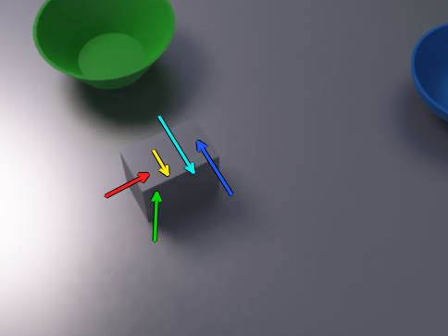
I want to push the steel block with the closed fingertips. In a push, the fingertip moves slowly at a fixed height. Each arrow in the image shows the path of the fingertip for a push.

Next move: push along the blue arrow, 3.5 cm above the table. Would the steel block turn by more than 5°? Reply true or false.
true
